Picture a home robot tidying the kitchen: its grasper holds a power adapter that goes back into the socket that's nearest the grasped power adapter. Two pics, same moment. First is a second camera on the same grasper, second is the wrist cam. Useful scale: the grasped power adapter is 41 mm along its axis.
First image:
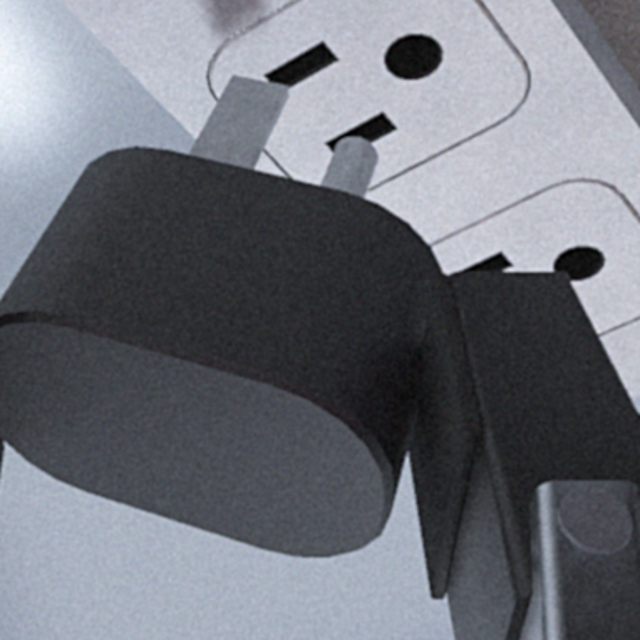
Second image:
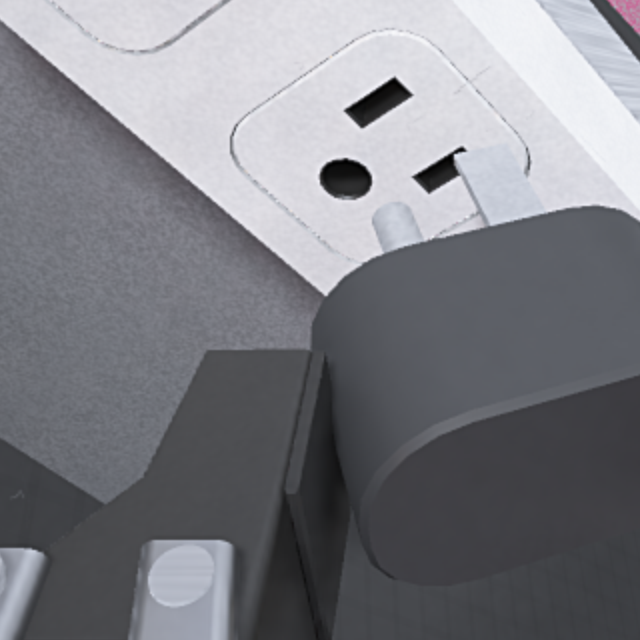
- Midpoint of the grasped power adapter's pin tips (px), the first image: (305, 139)
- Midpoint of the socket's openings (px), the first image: (369, 81)
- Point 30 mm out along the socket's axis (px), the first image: (403, 275)
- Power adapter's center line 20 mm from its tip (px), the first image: (248, 267)
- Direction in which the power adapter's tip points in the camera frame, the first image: [0.34, -0.57, 0.75]
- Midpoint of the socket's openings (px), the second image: (380, 157)
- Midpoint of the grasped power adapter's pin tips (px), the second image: (439, 204)
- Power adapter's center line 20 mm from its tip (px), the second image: (493, 319)
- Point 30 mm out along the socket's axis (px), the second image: (350, 332)
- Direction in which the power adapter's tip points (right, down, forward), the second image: [-0.34, -0.56, 0.76]
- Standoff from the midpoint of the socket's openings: 9.7 mm
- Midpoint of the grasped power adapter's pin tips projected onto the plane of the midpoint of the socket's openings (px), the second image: (444, 154)
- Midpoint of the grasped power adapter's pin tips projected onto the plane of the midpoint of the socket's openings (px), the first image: (299, 84)
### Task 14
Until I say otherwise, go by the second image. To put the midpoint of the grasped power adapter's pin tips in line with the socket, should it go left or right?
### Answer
Left
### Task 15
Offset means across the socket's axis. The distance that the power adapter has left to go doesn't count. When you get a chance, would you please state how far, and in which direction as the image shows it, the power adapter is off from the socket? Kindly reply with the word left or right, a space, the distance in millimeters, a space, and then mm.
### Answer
right 7.8 mm
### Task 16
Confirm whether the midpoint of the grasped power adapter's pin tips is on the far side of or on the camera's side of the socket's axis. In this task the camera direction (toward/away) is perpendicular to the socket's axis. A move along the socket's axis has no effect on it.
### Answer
Camera's side
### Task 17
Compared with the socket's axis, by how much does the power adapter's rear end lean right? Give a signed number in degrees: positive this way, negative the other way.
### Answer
19
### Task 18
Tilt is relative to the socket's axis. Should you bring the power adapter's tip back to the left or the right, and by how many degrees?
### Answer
The right, 19°
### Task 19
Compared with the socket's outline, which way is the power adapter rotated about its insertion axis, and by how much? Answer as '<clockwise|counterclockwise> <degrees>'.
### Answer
clockwise 36
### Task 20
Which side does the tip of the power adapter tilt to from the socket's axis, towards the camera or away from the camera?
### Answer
Away
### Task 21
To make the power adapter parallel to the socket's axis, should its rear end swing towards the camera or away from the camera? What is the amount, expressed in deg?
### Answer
4° away
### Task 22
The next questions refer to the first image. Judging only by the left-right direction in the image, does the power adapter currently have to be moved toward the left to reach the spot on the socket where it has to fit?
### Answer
No
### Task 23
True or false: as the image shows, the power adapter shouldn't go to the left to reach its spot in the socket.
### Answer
True
